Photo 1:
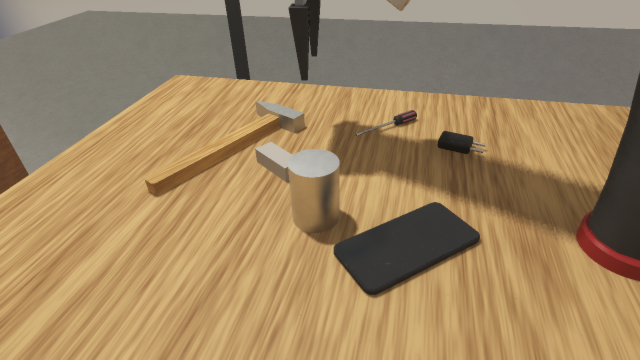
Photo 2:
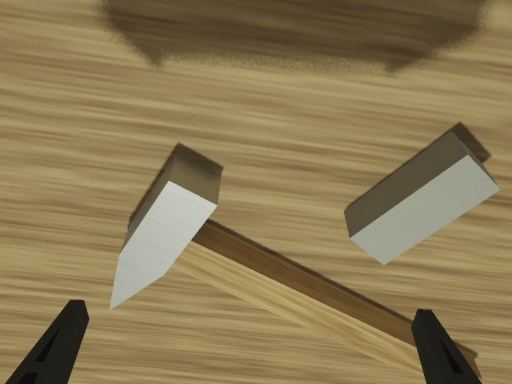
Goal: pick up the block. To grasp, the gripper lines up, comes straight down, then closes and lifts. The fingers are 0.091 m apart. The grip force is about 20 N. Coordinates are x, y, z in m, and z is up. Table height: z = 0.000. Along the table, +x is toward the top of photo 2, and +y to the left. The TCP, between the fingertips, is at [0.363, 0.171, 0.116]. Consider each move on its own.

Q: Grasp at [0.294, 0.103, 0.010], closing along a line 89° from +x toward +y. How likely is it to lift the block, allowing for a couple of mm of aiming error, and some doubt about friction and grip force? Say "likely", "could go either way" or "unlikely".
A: unlikely

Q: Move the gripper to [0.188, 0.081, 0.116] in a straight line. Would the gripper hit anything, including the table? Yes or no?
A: No

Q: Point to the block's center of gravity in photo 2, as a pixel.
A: [415, 201]

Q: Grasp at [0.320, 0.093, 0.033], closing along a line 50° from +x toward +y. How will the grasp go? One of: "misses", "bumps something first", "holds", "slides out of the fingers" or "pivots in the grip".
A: misses

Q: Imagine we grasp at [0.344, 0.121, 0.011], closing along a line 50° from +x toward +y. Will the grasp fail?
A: Yes

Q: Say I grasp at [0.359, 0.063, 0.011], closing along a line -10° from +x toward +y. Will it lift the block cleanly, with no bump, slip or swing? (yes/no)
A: no

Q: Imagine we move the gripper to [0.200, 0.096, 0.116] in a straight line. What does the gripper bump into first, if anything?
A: Nothing

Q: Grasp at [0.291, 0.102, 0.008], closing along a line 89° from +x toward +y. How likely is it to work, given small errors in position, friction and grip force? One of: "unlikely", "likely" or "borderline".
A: unlikely

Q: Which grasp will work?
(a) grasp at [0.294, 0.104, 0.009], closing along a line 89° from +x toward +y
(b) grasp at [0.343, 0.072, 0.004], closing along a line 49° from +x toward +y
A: (b)
